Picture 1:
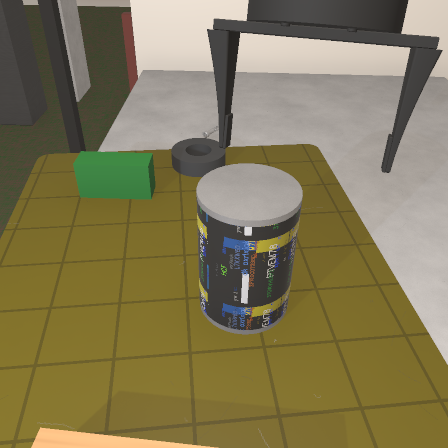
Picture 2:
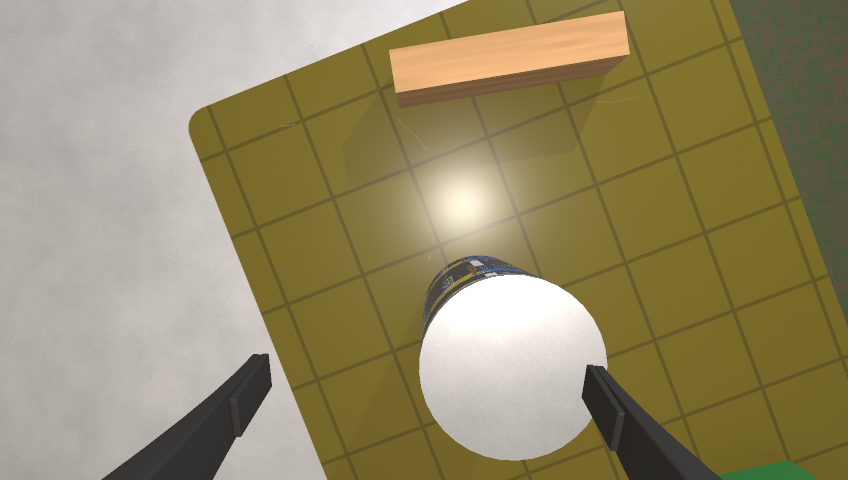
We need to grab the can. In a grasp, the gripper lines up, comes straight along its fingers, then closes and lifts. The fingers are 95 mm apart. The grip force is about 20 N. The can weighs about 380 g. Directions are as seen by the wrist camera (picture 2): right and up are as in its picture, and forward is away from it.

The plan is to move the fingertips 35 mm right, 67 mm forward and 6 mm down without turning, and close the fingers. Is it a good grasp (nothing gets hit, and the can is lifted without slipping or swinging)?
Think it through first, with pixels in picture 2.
Open fingertips: (399, 335) and (598, 341)
Their height above the table: 78 mm
Way in: clear.
The fingers overlap it by 35 mm from their tips.
Width at the pads: 73 mm
Once gripped, the pads press on it head-on.
Weight: about 380 g
Center of mass: (491, 331)
The pads can hold that.
Answer: Yes

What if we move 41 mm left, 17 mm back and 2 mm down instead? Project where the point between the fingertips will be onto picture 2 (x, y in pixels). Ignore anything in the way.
(269, 403)

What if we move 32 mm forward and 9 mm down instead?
(425, 369)

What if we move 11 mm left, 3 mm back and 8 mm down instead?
(390, 404)

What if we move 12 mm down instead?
(426, 415)

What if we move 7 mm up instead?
(426, 350)

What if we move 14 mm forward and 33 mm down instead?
(426, 457)

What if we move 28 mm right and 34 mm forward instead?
(497, 344)

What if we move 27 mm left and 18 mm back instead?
(321, 398)
